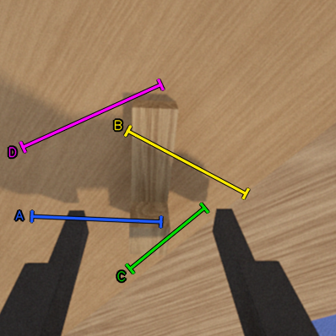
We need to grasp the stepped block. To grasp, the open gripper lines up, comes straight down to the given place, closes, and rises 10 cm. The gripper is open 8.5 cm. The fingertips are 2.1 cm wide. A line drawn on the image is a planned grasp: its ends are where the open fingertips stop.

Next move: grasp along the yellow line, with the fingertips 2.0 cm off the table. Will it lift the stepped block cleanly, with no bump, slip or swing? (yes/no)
no
